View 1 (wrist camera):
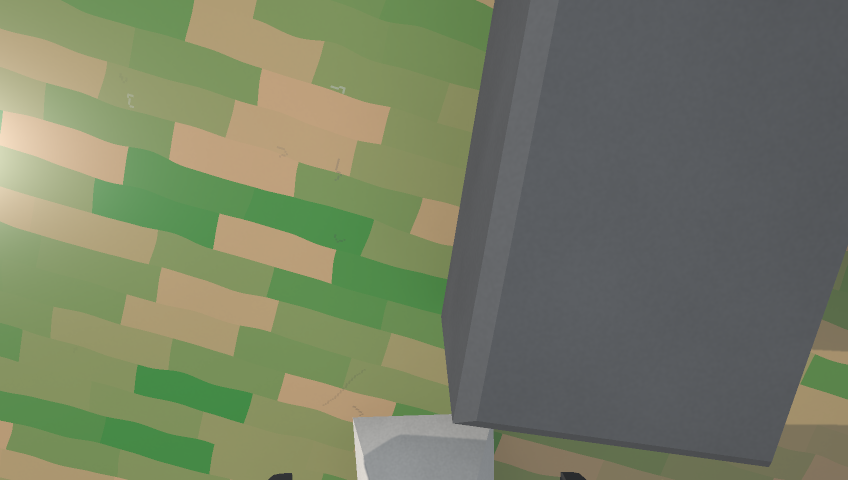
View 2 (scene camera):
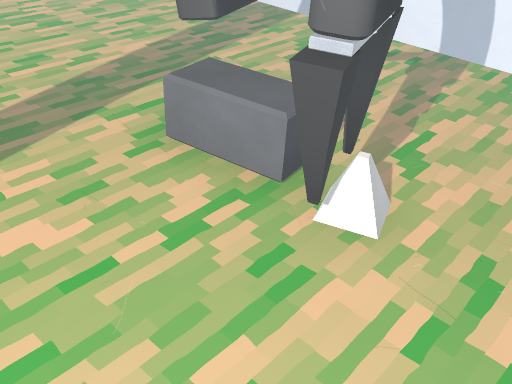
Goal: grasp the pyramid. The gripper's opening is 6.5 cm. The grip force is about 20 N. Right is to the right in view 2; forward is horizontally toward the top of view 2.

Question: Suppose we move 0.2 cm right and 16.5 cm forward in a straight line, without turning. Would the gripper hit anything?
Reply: Yes
